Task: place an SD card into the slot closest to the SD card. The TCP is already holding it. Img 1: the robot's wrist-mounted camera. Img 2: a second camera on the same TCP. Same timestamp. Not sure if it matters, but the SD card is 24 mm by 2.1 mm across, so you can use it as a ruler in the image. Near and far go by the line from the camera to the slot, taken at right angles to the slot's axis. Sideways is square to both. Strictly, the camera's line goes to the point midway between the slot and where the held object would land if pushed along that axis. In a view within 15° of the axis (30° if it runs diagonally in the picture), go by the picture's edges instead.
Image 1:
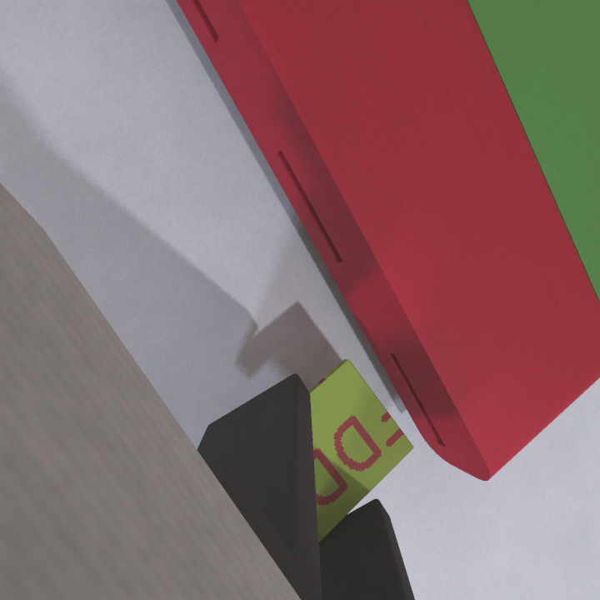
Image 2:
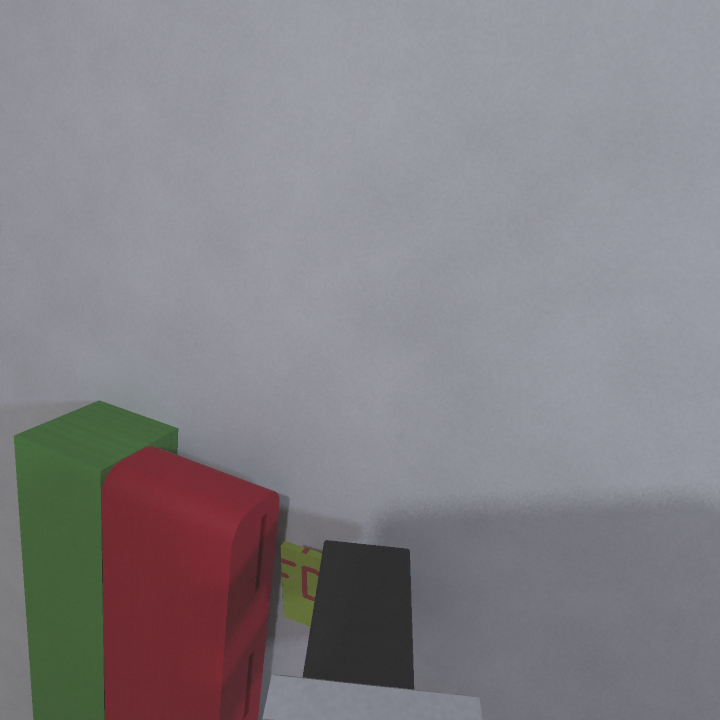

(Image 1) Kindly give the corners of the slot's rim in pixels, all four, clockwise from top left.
(387, 352), (394, 354), (445, 447), (438, 443)

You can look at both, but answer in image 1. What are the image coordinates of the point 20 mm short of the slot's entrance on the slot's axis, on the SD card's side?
(345, 458)

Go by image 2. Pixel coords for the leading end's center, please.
(283, 579)

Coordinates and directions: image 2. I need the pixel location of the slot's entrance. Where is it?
(260, 554)

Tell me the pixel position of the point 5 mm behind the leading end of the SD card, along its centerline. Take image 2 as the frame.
(300, 585)

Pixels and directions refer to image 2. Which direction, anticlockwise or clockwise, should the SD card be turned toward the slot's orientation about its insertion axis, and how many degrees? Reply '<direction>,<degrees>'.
clockwise,5

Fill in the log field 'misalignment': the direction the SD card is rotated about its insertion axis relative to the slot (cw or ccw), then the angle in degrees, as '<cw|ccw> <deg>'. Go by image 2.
ccw 5

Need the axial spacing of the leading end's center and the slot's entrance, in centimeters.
0.76 cm

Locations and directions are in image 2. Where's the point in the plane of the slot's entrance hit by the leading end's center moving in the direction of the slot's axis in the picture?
(259, 569)

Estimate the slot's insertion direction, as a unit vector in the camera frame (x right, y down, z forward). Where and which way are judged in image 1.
[0.80, -0.54, 0.28]

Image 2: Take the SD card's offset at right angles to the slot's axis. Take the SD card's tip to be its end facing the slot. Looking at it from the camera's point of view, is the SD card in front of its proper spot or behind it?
behind

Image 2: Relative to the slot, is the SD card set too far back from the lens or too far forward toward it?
Too far back from the lens, 3.3 mm.

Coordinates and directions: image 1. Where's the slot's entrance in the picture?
(416, 400)

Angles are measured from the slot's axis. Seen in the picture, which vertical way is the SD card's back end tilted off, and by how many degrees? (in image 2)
Up, 4°

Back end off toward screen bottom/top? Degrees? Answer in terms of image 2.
Toward screen top, 4°

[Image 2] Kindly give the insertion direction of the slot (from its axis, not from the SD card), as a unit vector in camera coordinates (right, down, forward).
[-0.91, -0.25, 0.34]

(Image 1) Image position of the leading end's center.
(380, 403)

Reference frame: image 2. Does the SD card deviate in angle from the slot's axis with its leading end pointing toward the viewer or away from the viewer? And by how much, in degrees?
away, 4 degrees

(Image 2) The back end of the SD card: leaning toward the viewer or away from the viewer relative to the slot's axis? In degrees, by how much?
toward, 4 degrees

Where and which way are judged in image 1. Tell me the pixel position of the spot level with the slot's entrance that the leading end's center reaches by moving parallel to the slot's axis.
(406, 382)
